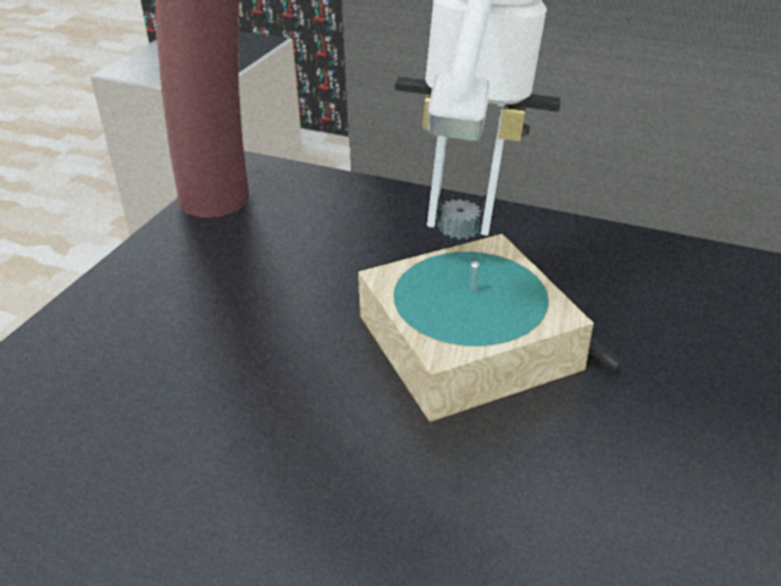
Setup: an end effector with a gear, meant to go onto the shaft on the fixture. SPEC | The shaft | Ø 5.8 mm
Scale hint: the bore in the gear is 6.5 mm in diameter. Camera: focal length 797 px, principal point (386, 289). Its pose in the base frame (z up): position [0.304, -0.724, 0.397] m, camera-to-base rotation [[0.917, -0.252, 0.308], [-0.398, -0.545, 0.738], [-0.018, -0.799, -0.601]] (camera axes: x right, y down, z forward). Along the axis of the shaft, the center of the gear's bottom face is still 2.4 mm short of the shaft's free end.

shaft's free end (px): (475, 263)
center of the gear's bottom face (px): (458, 227)
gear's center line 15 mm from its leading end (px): (460, 210)
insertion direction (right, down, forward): [0.02, 0.80, 0.60]
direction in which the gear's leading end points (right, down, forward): [-0.03, 0.79, 0.61]
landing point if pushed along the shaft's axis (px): (458, 230)

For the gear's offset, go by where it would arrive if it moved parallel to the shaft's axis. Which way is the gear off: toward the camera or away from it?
Away from the camera, 42.8 mm.

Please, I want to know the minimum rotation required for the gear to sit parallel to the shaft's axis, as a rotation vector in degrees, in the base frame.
[-2, -3, 0]

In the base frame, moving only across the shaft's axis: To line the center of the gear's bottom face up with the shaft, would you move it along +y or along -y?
-y

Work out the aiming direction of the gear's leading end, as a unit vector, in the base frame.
[-0.04, 0.03, -1.00]

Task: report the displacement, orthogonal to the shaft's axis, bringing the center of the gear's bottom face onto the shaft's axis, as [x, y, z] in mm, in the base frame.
[-9.6, -43.8, 0.0]
